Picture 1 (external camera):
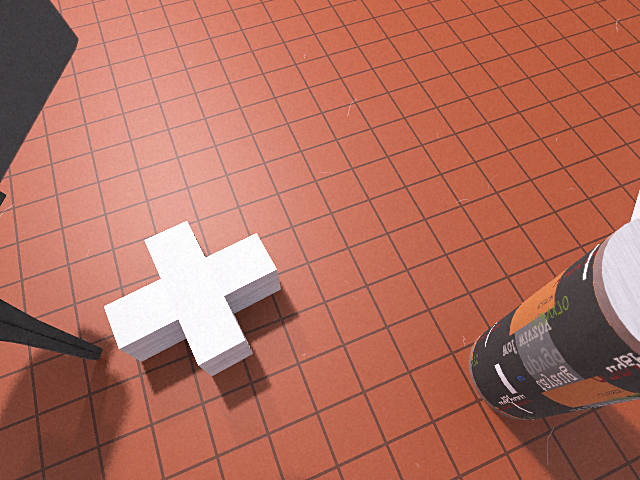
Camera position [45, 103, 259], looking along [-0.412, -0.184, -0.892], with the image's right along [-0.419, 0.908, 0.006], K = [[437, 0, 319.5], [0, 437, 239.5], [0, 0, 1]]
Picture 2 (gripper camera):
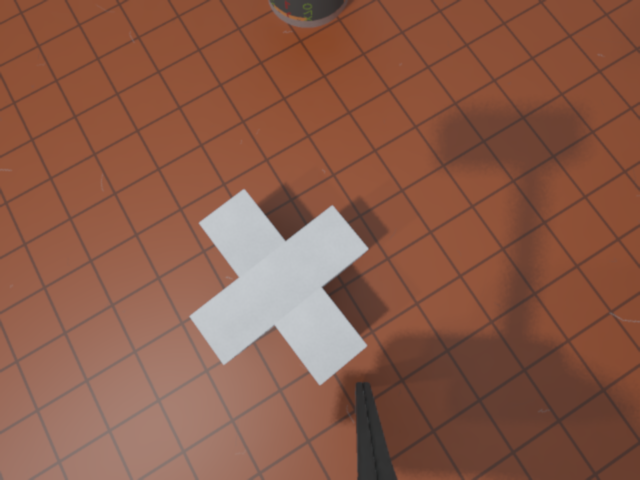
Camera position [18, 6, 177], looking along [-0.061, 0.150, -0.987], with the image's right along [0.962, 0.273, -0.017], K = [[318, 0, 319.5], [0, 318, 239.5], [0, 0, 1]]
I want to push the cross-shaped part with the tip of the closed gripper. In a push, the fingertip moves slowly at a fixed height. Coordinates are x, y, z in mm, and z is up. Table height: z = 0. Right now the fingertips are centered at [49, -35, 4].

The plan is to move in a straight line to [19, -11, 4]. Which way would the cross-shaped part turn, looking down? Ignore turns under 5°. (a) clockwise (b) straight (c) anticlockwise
b

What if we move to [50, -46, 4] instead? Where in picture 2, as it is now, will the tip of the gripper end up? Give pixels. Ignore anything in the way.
[359, 409]

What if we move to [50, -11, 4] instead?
[376, 340]

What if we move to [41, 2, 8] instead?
[366, 310]
